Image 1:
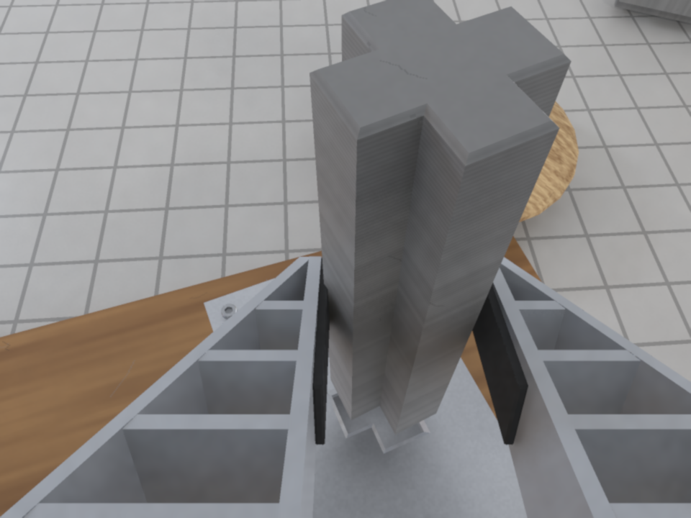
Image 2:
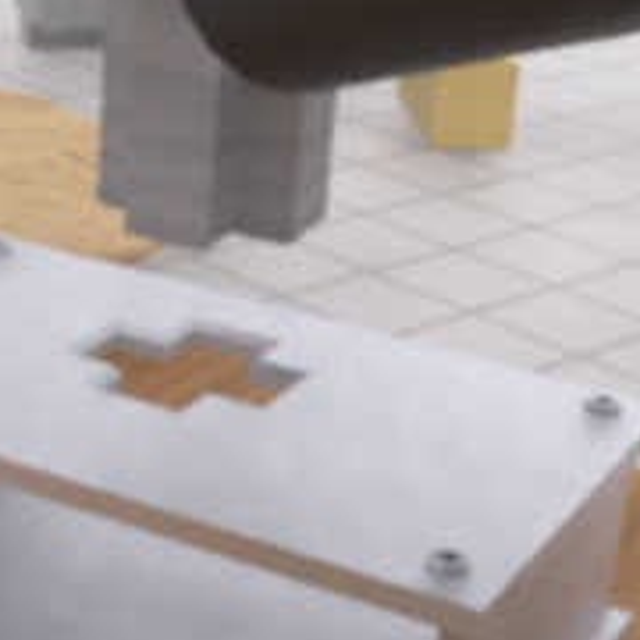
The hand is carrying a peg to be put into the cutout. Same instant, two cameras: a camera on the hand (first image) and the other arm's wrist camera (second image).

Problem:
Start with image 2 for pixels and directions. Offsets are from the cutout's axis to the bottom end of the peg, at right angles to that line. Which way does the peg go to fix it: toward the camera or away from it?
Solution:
Away from the camera, 2.5 mm.

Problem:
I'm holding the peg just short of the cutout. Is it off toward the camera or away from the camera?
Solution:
It's off toward the camera.

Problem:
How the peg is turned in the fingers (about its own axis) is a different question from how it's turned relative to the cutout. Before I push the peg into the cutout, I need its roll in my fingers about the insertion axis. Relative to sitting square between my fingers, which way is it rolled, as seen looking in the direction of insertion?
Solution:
Counterclockwise

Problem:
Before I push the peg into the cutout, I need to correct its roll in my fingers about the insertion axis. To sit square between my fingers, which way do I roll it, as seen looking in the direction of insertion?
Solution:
Clockwise

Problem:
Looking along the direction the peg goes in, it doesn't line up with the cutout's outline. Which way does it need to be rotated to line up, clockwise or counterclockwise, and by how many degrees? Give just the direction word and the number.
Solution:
clockwise 3

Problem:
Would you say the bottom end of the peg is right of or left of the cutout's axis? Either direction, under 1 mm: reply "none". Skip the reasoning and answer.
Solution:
Right

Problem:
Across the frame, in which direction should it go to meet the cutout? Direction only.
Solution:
left

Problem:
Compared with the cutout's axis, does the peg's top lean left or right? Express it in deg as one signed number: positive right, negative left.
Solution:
-1

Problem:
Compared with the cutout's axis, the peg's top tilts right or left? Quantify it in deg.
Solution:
1° left
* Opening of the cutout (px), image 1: (383, 394)
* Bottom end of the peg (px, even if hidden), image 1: (388, 377)
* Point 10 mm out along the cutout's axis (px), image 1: (387, 379)
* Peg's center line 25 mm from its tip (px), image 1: (397, 326)
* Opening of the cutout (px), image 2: (185, 362)
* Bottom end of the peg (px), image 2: (210, 214)
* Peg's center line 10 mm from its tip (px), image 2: (216, 127)
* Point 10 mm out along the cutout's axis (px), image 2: (191, 279)
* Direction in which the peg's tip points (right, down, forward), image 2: [-0.03, 0.93, 0.36]
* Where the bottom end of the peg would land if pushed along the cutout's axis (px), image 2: (197, 371)
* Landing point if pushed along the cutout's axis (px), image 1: (382, 405)

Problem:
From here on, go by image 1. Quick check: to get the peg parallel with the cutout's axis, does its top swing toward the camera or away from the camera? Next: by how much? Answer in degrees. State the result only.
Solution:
1° away
